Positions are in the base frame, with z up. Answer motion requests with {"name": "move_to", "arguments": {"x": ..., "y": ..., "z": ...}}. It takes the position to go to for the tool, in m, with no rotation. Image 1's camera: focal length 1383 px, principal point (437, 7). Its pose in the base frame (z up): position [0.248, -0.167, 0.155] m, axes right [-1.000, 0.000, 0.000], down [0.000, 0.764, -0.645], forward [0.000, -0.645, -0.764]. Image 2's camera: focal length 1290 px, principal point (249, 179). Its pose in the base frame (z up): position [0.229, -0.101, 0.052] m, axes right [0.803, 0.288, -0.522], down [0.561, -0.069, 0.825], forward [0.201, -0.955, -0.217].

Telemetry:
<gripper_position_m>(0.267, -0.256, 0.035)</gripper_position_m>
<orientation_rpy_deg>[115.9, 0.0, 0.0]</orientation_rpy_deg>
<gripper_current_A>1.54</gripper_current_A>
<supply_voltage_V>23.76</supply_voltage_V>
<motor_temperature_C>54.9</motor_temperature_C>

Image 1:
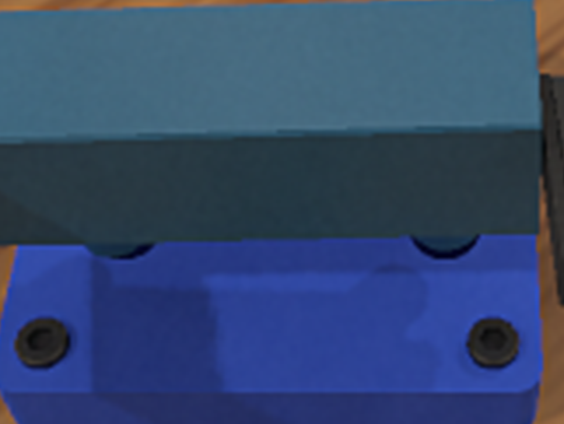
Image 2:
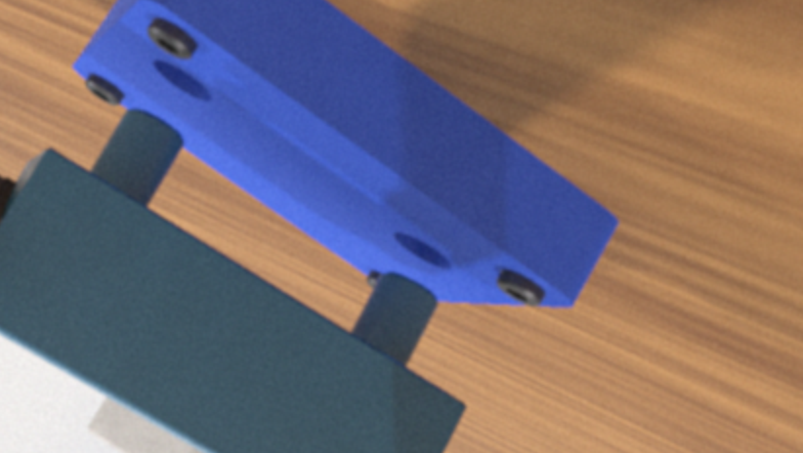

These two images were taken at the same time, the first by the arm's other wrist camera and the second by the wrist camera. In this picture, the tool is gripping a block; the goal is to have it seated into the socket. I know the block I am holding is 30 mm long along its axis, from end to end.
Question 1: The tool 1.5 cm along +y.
{"name": "move_to", "arguments": {"x": 0.267, "y": -0.241, "z": 0.035}}

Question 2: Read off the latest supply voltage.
23.76 V
